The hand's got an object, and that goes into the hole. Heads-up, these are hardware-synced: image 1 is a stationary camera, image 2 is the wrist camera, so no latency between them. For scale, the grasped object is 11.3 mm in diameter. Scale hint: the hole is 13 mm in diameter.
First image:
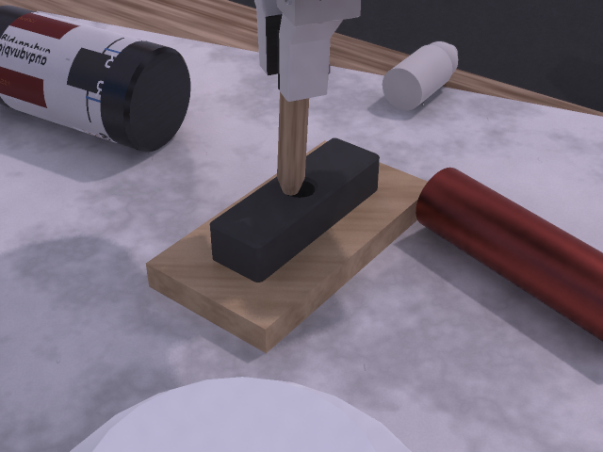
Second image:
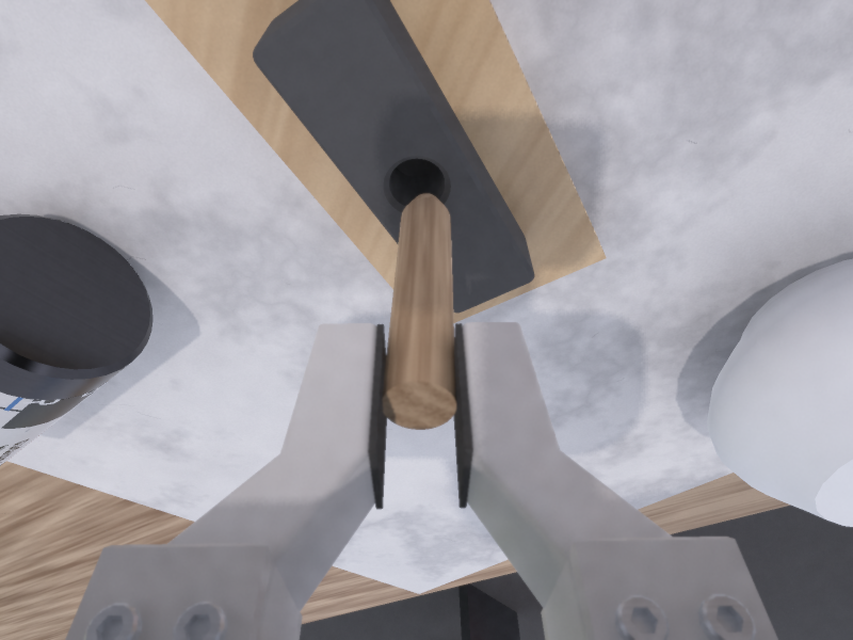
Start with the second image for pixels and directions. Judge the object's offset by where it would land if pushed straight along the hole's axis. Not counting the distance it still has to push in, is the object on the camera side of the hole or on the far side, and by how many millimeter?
On the far side, 4.7 mm.

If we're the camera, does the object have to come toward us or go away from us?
toward us

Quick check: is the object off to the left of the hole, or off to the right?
It's off to the right.

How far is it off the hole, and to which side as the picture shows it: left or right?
2.1 mm to the right

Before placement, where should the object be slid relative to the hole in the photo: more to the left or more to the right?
It should be slid more to the left.

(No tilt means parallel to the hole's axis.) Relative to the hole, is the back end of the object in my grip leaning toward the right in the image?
No

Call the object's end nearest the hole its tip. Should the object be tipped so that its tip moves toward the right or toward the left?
Its tip should move toward the left.

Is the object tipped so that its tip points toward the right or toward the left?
Its tip points toward the right.

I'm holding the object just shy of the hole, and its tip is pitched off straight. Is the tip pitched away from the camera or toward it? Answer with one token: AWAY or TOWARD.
AWAY

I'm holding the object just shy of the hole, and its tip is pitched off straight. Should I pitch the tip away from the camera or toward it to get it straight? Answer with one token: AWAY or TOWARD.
TOWARD
